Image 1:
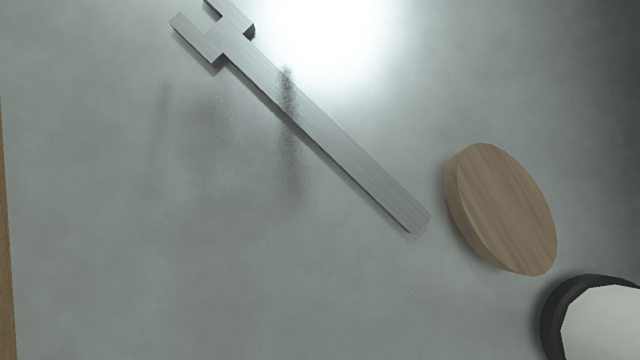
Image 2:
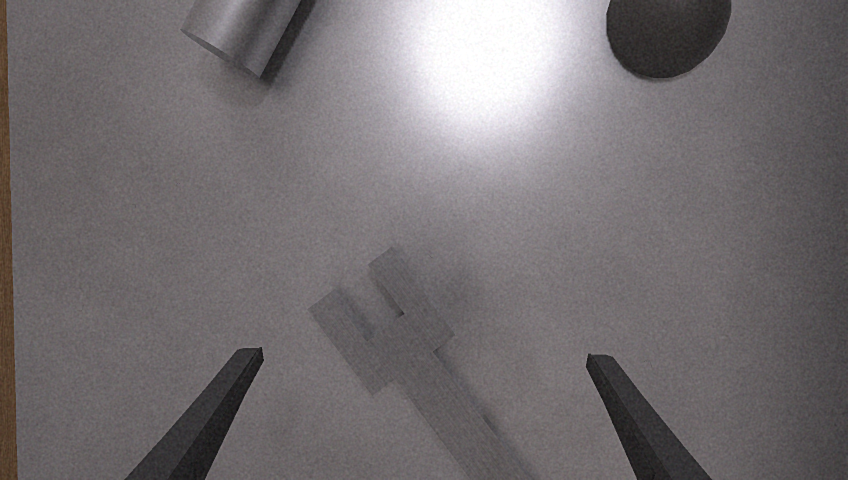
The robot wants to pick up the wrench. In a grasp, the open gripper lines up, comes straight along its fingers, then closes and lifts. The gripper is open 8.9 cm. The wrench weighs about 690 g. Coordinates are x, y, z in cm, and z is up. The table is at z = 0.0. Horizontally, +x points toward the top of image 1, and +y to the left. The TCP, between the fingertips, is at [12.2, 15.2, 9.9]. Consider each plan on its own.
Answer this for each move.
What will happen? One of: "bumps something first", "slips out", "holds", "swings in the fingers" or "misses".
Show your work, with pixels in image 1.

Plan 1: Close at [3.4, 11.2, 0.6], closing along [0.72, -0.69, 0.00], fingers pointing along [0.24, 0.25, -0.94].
Open fingertips: [243, 150] and [319, 74]
Their height above the table: 0.6 cm
Way in: clear.
The fingers overlap it by 0.8 cm from their tips.
Width at the pads: 2.1 cm
Once gripped, the pads press on it head-on.
Weight: about 690 g
Center of mass: [293, 103]
The pads can hold that.
Answer: holds

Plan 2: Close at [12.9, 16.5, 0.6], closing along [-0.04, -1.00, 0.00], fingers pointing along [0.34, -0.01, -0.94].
Open fingertips: [168, 1] and [272, 5]
Their height above the table: 0.6 cm
Way in: clear.
The fingers overlap it by 0.9 cm from their tips.
Width at the pads: 2.8 cm
Once gripped, the pads press on it about 30° from head-on.
Weight: about 690 g
Center of mass: [293, 103]
That's more twist than the pads can resist.
Answer: swings in the fingers

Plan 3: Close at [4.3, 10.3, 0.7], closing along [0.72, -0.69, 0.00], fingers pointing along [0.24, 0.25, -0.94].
Open fingertips: [255, 140] and [330, 64]
Their height above the table: 0.7 cm
Way in: clear.
The fingers overlap it by 0.7 cm from their tips.
Width at the pads: 2.1 cm
Once gripped, the pads press on it head-on.
Weight: about 690 g
Center of mass: [293, 103]
The pads can hold that.
Answer: holds

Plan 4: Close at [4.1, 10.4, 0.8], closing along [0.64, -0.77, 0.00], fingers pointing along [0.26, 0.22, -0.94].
Open fingertips: [250, 137] and [333, 70]
Their height above the table: 0.8 cm
Way in: clear.
The fingers overlap it by 0.6 cm from their tips.
Width at the pads: 2.2 cm
Once gripped, the pads press on it about 5° from head-on.
Weight: about 690 g
Center of mass: [293, 103]
The pads can hold that.
Answer: holds
